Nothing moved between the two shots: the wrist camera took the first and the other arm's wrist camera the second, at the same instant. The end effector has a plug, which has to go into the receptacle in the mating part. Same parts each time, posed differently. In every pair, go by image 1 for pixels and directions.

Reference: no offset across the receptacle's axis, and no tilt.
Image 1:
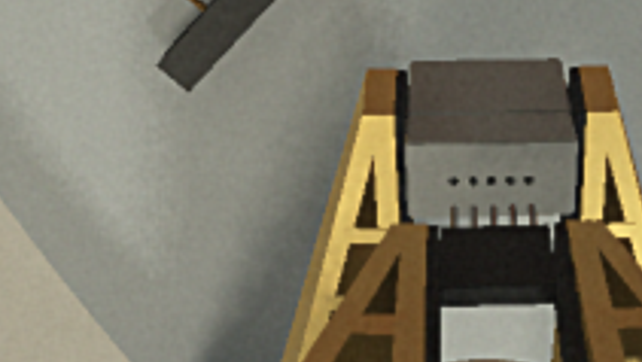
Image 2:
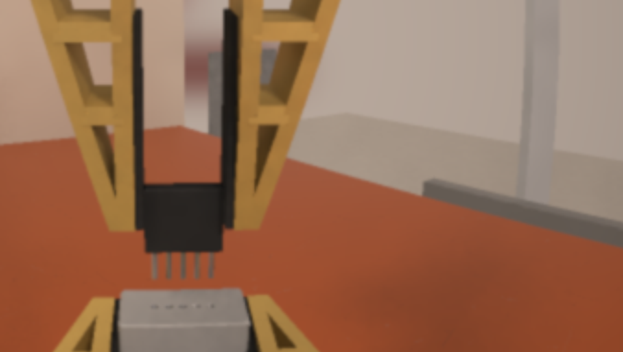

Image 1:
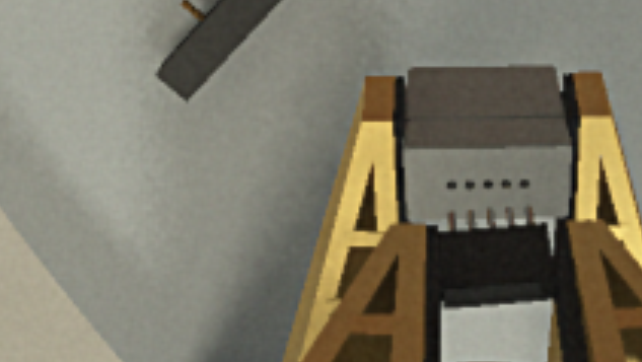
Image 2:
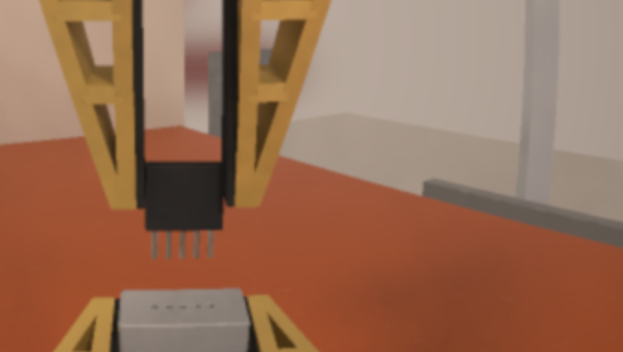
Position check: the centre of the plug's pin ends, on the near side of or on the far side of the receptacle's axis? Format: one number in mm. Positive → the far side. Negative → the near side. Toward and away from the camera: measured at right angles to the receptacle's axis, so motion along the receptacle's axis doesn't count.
-2.1
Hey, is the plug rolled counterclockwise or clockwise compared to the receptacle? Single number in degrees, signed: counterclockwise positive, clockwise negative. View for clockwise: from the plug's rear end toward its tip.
+3.2
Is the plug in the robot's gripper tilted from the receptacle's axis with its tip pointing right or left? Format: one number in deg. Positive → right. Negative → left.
-1.5

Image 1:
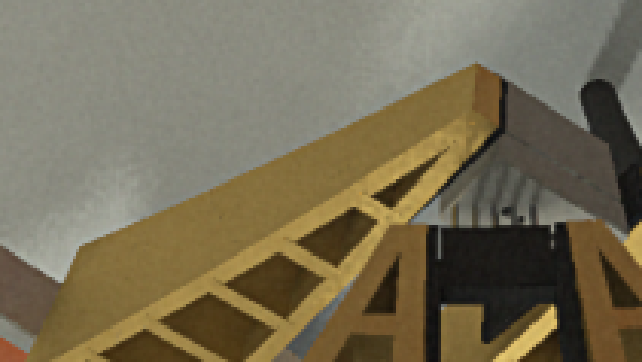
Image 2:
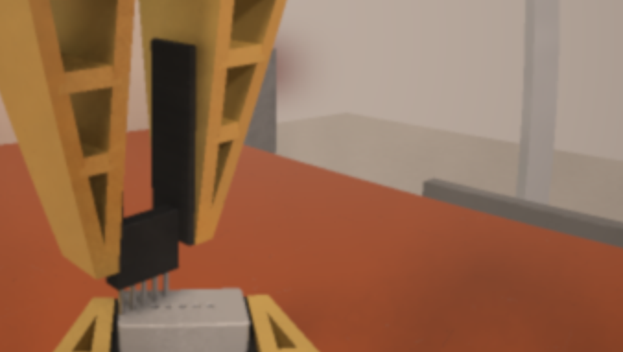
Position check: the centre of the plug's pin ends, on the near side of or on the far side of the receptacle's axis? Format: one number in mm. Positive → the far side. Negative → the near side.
-4.7
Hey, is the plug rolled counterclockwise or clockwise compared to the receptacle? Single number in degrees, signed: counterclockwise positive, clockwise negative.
+37.8
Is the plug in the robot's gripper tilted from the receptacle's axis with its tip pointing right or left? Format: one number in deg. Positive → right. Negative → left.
+0.5
